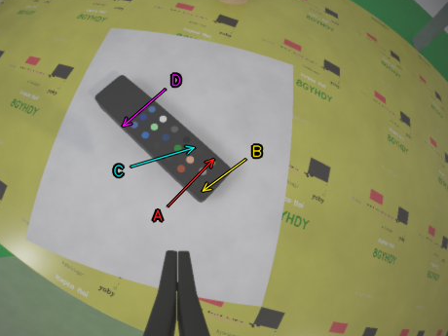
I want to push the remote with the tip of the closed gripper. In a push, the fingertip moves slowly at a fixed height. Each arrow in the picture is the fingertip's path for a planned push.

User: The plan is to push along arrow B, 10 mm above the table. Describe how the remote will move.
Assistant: It slides, and turns clockwise by about 20° (seen from above).
